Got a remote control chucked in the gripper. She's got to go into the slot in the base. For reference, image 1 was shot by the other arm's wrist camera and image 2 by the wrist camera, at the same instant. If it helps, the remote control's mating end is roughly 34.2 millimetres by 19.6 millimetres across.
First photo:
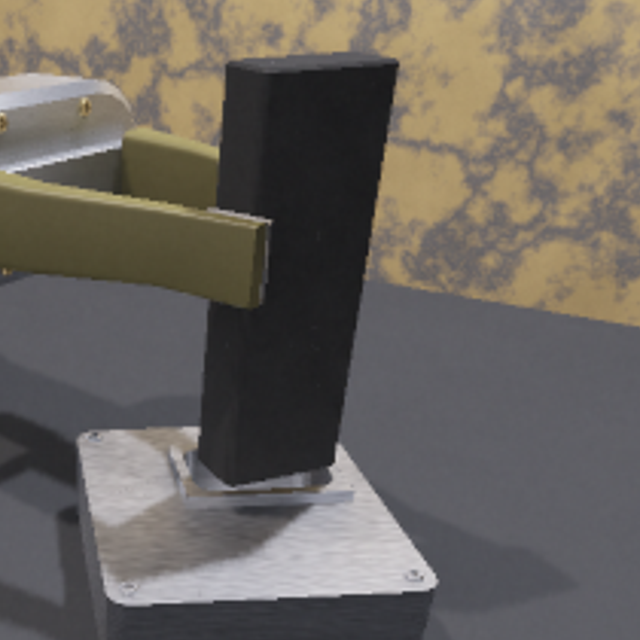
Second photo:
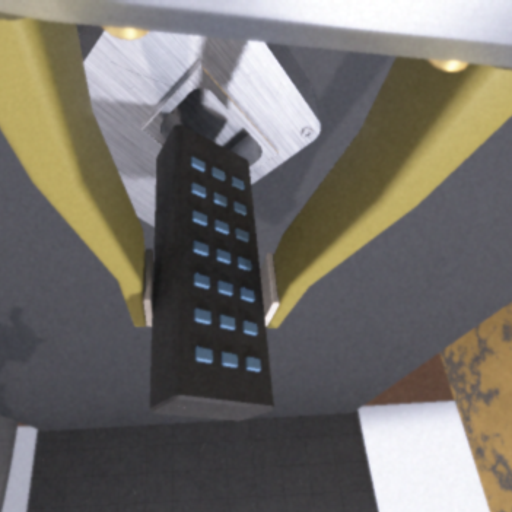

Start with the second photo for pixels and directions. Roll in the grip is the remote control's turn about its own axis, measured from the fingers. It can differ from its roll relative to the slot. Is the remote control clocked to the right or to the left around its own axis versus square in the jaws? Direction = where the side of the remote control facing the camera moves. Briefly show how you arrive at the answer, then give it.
Across its leading end, its midline runs from (166, 142) to (236, 176)
Square in the fingers, that would run from (162, 157) to (243, 163)
So it's rolled about 26° to the right
Answer: Right
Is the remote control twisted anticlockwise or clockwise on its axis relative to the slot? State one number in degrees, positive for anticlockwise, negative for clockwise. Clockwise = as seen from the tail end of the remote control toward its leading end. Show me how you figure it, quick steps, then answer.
Across its leading end, its midline runs from (166, 142) to (236, 176)
Matched to the slot, that would run from (172, 133) to (229, 183)
So it's rolled about 16° anticlockwise
Answer: 16
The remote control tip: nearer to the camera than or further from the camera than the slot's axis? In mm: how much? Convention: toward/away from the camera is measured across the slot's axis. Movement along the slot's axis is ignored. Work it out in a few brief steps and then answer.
The second photo: leading end at (203, 160), slot at (213, 142)
The first photo: leading end at (264, 462), slot at (256, 466)
Let g be the gap along the axis, d the offset away from the second photo's camera, and s the offset to the right in the second photo
s ≈ -4.5 mm
In the second photo it looks 6.1 mm out along the axis: 0.61 g + 0.79 d + 0.02 s = 6.1
In the first photo it looks 1.5 mm out along the axis: 0.88 g - 0.18 d + 0.44 s = 1.5
Solving: g = 4.8 mm, d = 4.1 mm
Answer: Further, 4.1 mm
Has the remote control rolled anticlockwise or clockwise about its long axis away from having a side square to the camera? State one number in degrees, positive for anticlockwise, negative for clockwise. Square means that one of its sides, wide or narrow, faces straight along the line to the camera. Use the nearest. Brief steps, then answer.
Across its leading end, its midline runs from (166, 142) to (236, 176)
Square to the camera, that would run from (162, 162) to (243, 159)
So it's rolled about 32° clockwise
Answer: -32
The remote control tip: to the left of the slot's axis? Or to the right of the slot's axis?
Left
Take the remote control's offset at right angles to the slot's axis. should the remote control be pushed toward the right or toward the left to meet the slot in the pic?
toward the right
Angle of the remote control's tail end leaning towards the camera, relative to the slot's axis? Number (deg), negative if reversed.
0
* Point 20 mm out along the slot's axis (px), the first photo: (263, 403)
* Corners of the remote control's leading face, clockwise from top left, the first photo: (197, 457), (298, 438), (333, 466), (228, 488)
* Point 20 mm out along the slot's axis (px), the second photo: (216, 179)
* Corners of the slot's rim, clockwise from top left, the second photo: (200, 80), (267, 153), (222, 187), (154, 129)
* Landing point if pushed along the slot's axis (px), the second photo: (202, 152)
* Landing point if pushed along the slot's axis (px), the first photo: (263, 477)
